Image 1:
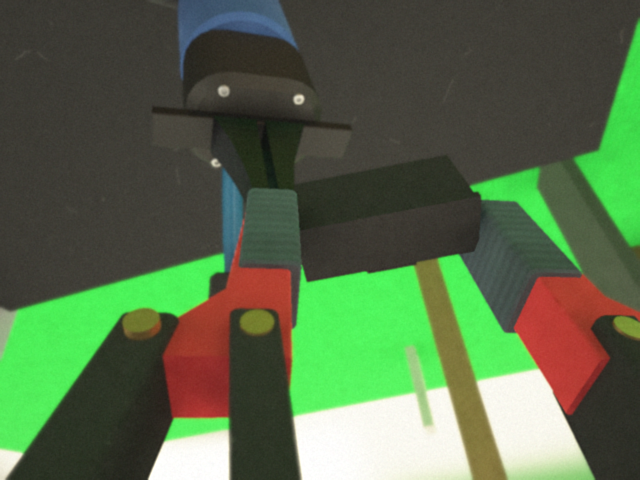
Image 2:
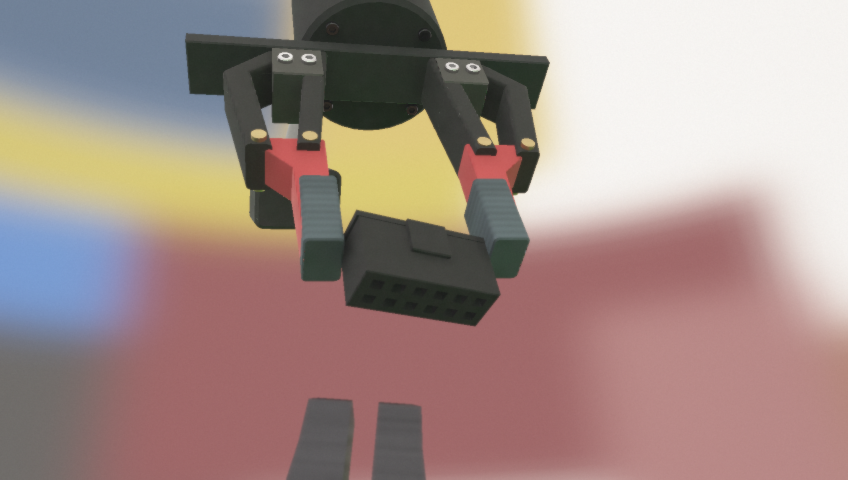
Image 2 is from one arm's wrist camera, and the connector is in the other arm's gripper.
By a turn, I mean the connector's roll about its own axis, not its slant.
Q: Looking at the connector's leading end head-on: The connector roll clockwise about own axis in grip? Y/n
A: Yes
